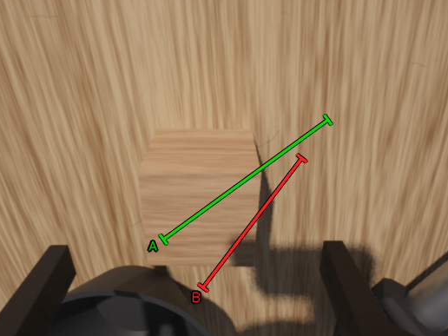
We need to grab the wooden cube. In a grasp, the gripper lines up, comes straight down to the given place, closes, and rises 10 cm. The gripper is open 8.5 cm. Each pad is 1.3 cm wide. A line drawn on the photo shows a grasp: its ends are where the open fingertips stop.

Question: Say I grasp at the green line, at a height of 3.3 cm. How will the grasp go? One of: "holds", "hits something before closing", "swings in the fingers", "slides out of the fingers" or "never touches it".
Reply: hits something before closing
